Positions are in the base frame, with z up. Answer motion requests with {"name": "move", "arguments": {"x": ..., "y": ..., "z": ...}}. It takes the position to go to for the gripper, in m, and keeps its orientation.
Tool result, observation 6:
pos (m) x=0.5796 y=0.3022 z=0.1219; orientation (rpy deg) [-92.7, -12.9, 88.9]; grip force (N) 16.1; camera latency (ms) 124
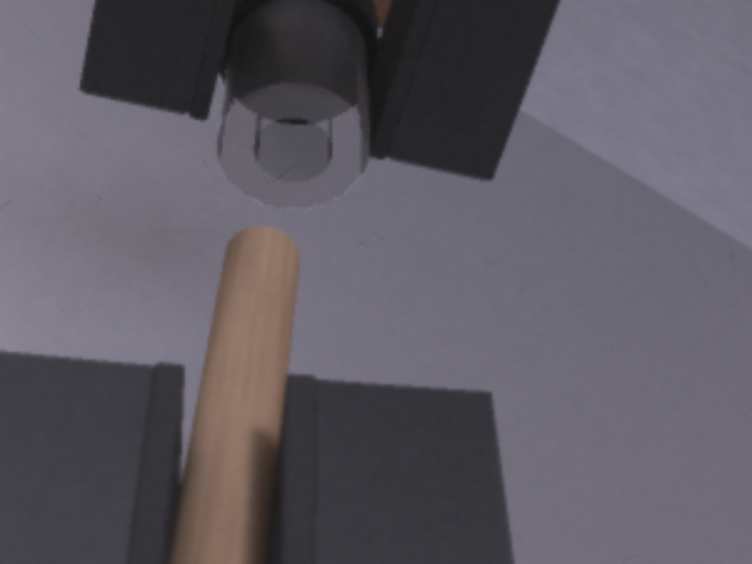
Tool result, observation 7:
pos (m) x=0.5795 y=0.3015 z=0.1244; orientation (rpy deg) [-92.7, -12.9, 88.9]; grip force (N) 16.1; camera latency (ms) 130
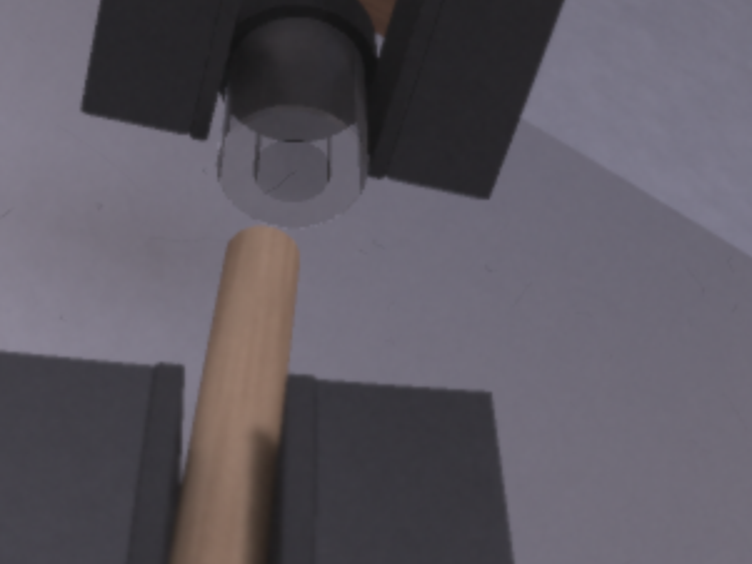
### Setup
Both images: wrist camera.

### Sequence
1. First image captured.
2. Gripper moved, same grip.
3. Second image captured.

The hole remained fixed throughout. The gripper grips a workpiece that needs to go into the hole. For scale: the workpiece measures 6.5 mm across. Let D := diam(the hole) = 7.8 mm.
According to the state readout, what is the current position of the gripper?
x=0.5795 y=0.3015 z=0.1244
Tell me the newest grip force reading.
16.1 N
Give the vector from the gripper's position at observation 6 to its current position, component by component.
x=-0.0001 y=-0.0007 z=0.0025
